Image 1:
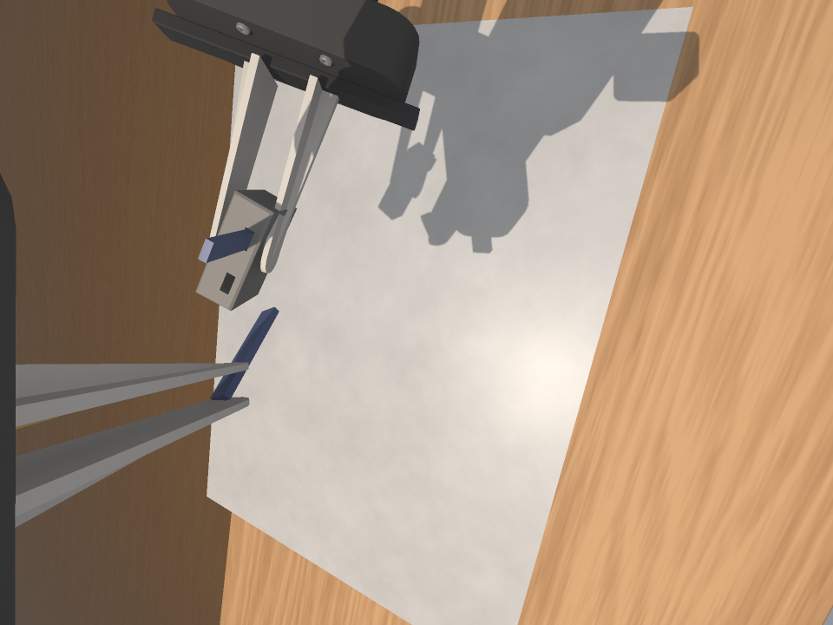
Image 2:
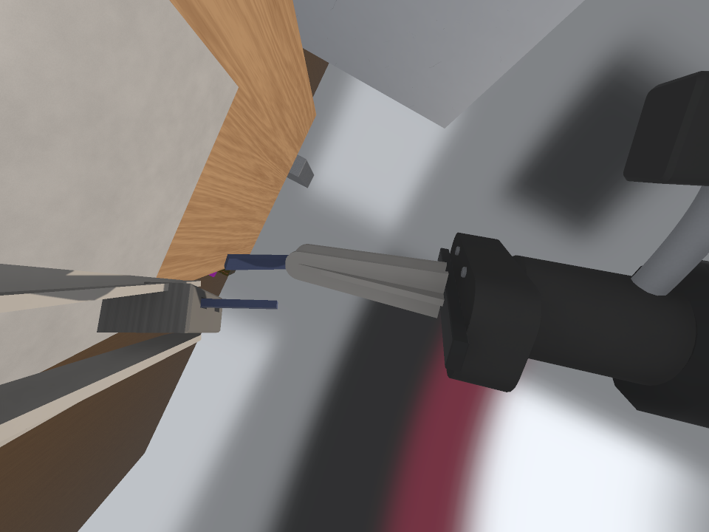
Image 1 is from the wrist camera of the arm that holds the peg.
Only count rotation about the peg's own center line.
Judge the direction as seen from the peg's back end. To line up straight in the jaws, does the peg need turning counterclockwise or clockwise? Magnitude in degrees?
17 degrees clockwise

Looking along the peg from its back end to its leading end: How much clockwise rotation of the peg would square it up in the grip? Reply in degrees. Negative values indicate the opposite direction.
+17

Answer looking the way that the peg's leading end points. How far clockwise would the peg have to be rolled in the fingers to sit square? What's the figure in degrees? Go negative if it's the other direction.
+17

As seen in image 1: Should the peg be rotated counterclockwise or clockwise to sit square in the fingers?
Clockwise
